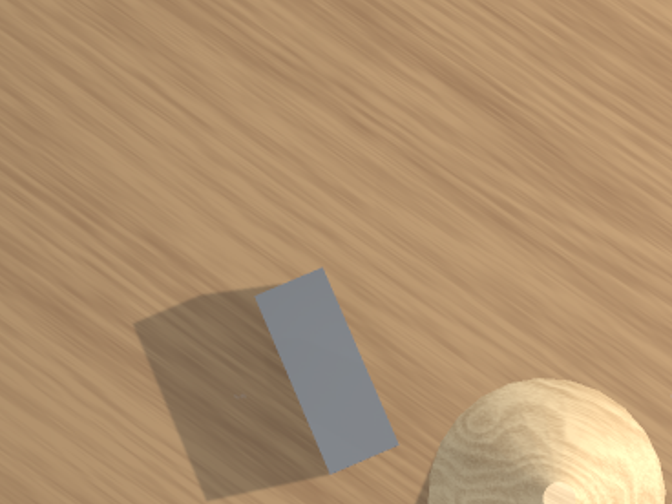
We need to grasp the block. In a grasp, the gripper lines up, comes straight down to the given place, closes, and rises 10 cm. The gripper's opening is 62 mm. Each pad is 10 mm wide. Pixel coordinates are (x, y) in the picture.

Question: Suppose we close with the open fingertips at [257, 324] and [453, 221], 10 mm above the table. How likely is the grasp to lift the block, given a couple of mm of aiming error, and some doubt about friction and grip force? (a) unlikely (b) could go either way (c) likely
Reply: b
